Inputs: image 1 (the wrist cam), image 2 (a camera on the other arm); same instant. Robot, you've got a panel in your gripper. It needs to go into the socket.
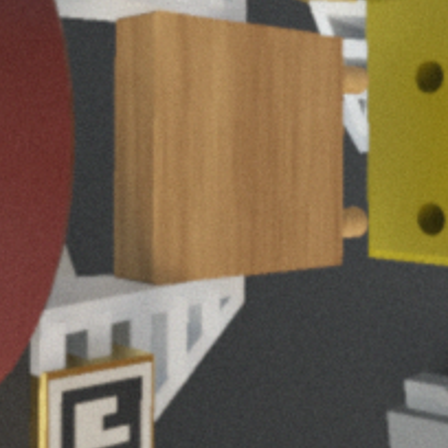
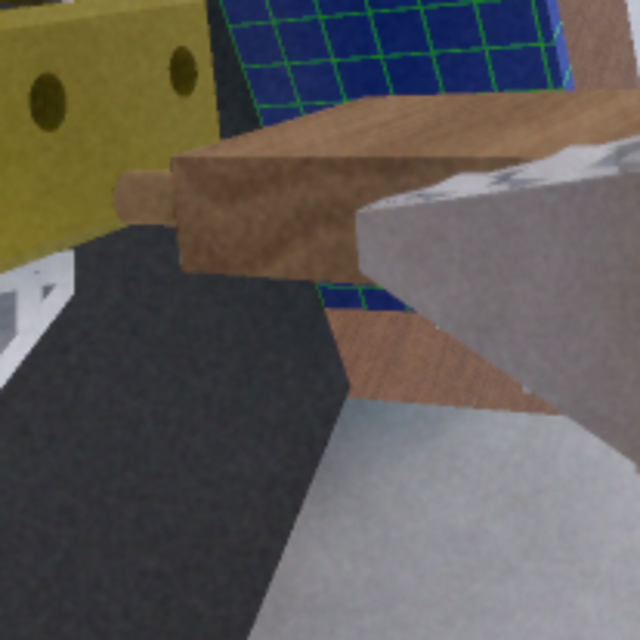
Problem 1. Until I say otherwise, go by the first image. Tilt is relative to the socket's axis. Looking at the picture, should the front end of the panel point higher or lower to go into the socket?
higher
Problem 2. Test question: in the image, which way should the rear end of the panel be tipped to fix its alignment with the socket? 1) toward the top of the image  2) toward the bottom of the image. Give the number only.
2
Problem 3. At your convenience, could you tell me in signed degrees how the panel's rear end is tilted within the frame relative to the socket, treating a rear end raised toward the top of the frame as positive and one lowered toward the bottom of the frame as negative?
+2°
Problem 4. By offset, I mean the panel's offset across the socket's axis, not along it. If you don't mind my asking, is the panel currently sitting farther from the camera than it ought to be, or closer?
farther
